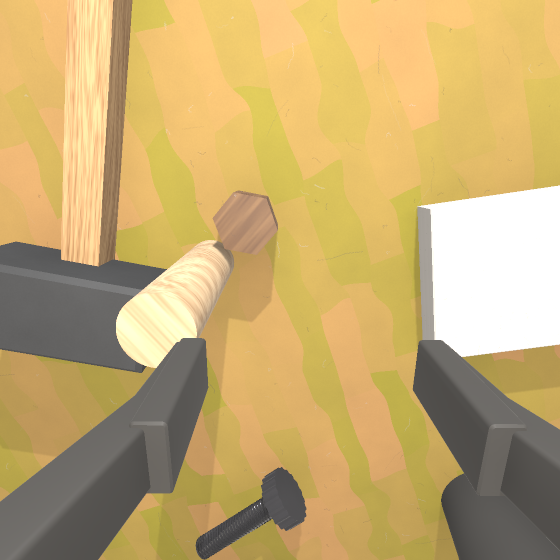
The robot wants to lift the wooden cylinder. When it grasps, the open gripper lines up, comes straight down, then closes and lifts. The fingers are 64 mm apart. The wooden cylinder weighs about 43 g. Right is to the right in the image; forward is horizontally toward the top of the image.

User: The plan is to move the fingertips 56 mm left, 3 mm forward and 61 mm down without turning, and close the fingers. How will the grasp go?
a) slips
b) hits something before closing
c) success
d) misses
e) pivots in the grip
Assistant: c
